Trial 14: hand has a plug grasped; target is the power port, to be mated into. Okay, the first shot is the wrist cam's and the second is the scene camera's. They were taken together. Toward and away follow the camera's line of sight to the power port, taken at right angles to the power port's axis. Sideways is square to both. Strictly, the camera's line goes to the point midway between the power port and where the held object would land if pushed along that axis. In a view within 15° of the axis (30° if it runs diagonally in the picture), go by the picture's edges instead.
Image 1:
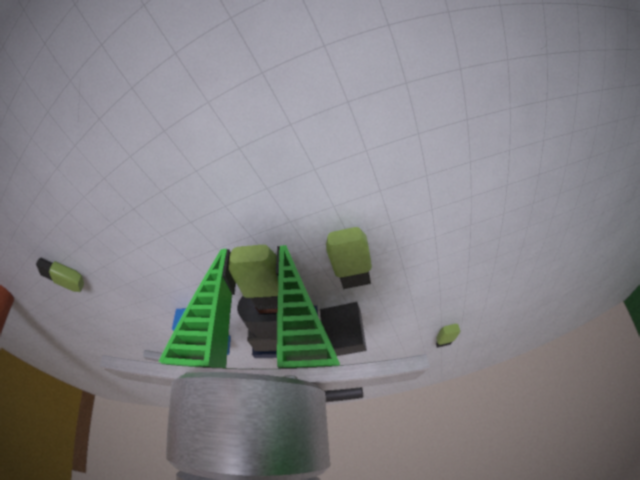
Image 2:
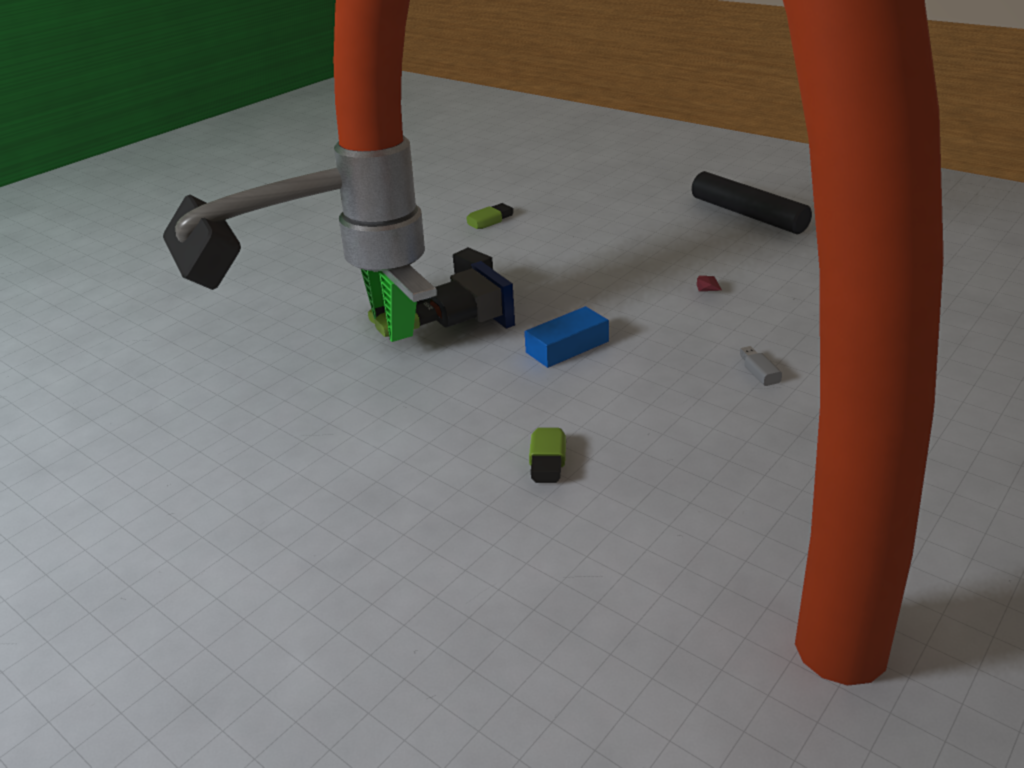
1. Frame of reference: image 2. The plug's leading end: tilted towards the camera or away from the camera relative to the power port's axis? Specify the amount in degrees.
0 degrees
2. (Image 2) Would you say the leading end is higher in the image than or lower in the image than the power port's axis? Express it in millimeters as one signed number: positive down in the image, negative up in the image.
0
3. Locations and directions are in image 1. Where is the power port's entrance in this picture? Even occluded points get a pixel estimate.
(270, 305)
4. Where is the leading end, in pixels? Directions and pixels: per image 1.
(269, 302)
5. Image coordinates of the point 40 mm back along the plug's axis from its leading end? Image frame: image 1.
(250, 257)
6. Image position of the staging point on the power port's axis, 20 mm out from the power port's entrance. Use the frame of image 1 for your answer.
(262, 286)
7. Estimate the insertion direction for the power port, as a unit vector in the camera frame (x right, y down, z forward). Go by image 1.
[0.06, 0.67, 0.74]
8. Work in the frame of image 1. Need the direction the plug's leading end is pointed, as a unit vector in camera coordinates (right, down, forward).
[0.06, 0.67, 0.74]
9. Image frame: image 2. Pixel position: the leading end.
(431, 310)
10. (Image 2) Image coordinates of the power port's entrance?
(435, 308)
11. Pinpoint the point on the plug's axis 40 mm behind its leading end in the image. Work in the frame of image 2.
(383, 326)
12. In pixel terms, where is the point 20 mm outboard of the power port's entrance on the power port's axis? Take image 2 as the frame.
(411, 316)
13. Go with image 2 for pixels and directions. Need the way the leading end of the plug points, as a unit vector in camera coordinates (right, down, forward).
[0.85, -0.33, 0.41]
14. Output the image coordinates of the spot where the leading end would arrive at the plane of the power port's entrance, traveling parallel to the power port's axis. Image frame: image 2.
(435, 308)
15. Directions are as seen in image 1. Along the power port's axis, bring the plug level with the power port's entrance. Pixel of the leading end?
(270, 305)
